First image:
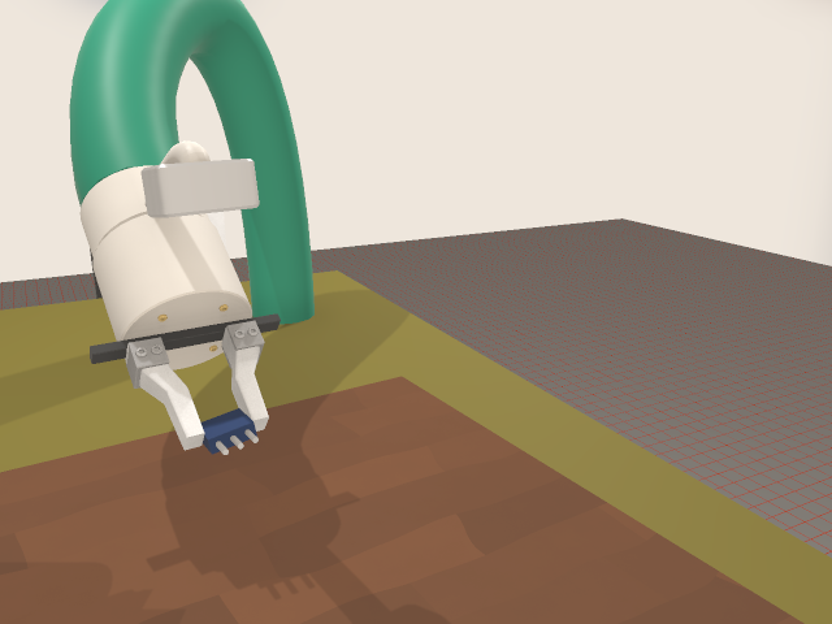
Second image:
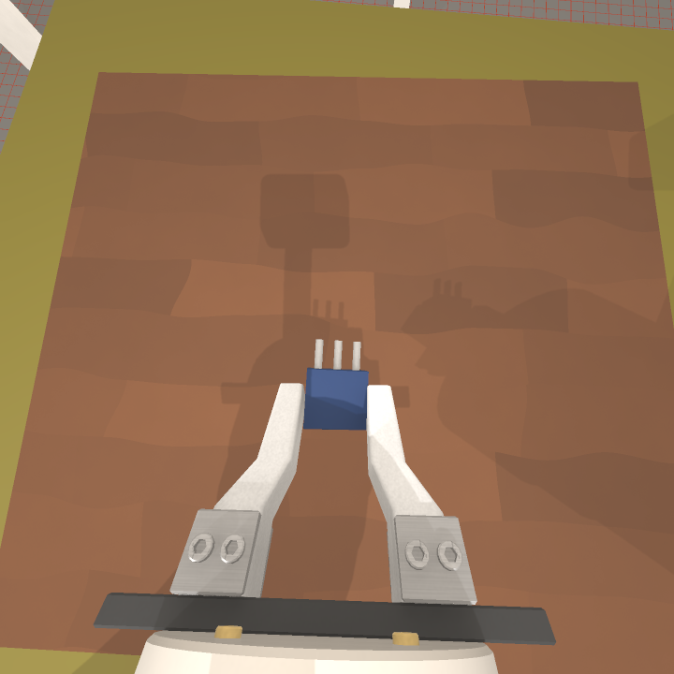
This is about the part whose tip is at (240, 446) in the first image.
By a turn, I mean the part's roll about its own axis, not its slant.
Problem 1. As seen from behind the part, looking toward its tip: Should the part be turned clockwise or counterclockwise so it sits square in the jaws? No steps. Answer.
Counterclockwise

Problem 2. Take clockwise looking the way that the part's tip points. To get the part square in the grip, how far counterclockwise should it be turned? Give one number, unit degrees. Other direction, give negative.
9
